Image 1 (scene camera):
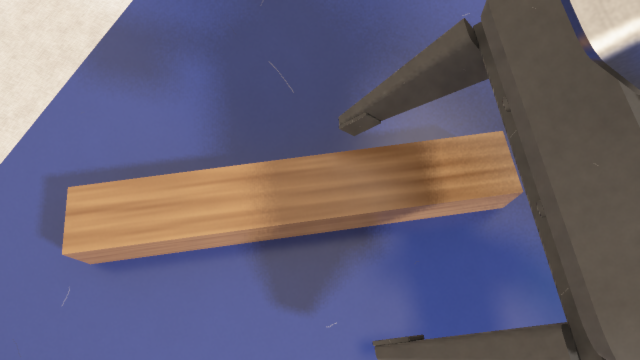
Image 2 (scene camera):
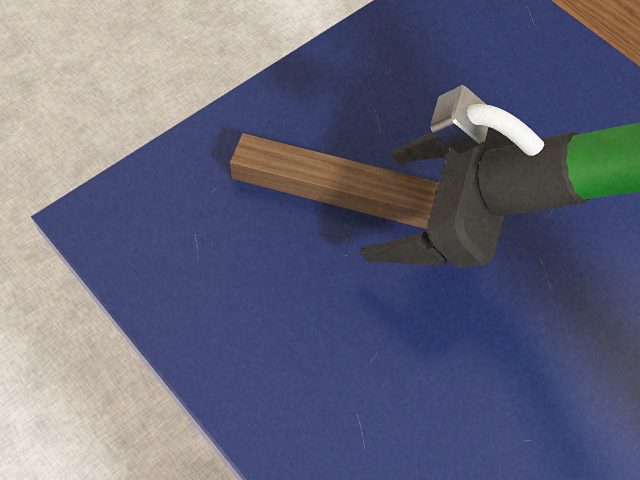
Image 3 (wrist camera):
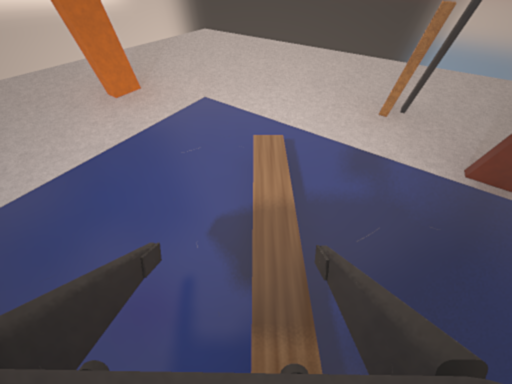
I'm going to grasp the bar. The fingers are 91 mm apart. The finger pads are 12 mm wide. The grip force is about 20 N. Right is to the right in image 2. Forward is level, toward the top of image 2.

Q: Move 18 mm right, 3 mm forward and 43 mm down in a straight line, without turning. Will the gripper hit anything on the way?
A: Yes.
